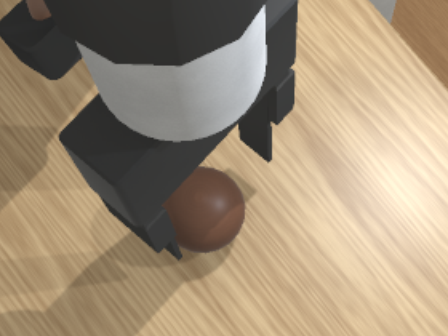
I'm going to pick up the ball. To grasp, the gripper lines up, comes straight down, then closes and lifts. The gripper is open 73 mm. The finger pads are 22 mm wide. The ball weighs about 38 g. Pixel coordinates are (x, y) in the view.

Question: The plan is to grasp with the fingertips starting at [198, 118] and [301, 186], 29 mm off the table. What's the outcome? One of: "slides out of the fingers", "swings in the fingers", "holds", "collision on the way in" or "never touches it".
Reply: never touches it
